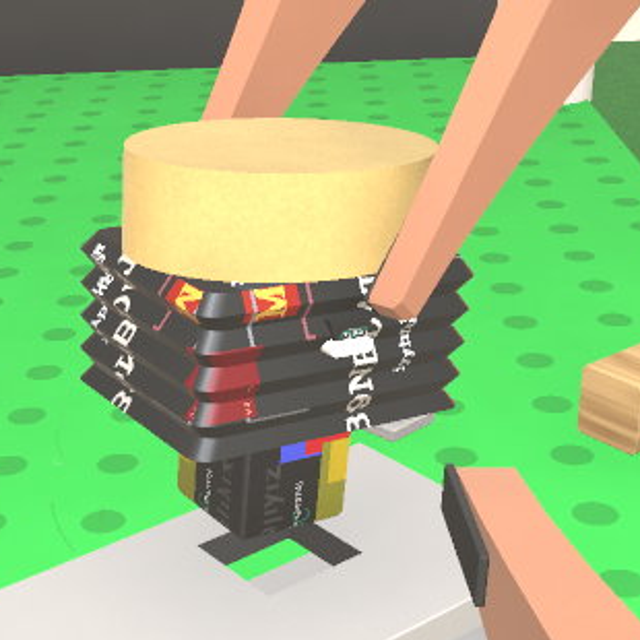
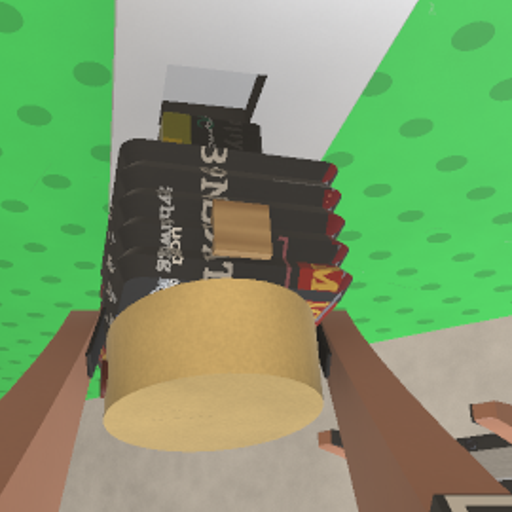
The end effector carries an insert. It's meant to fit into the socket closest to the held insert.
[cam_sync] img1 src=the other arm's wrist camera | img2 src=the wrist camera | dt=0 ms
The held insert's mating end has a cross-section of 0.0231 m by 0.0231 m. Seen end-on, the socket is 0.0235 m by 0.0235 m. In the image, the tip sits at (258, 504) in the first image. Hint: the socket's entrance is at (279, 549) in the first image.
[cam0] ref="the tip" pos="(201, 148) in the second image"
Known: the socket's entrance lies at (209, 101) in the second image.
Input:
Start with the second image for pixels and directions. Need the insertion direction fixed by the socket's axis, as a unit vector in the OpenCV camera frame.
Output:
[0.00, -0.95, 0.30]
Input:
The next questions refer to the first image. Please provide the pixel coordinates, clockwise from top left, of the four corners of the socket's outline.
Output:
(196, 545), (288, 506), (362, 552), (268, 596)
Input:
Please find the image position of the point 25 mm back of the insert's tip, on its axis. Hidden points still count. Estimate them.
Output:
(267, 384)
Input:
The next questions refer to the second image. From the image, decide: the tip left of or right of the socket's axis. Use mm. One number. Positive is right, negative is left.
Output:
-2
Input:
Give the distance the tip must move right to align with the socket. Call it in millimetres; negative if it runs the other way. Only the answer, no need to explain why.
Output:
2
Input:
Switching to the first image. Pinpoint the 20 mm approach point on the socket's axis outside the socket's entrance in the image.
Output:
(276, 460)
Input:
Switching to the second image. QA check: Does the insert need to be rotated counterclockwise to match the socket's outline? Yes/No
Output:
Yes
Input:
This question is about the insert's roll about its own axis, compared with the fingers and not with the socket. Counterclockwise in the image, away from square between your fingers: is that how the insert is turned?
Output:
No
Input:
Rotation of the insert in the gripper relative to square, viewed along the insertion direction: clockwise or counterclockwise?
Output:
Clockwise
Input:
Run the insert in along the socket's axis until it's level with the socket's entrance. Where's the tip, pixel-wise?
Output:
(201, 109)
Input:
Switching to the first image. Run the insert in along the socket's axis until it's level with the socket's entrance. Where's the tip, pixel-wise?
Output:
(260, 552)
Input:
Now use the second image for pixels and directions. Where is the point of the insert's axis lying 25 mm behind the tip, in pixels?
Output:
(204, 234)
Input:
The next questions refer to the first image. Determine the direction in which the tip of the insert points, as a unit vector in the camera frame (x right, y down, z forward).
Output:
[-0.05, 0.89, 0.45]
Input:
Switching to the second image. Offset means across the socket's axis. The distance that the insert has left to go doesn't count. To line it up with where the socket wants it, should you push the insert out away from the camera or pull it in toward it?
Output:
Pull in
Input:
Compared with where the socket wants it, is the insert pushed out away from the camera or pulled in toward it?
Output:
Pushed out
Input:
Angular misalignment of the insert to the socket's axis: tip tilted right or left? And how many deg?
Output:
2° left
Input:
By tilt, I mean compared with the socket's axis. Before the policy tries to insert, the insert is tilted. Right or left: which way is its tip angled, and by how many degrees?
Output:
Left, 2 degrees
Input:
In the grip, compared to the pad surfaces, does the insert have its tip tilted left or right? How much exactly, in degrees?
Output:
2° left
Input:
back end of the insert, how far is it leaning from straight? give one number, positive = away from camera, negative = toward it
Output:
-6°
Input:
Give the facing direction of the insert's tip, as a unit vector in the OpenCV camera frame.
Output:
[-0.03, -0.91, 0.41]
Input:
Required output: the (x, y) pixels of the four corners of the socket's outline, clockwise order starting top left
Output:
(167, 64), (267, 75), (245, 133), (158, 124)
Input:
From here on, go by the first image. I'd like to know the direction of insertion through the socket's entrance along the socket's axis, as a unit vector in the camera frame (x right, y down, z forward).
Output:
[0.05, 0.87, 0.50]
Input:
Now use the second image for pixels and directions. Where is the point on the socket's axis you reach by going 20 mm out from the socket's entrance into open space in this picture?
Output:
(209, 172)
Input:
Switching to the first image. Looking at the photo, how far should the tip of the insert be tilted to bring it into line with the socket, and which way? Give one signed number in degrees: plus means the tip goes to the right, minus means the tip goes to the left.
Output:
6°
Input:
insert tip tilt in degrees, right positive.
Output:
-6
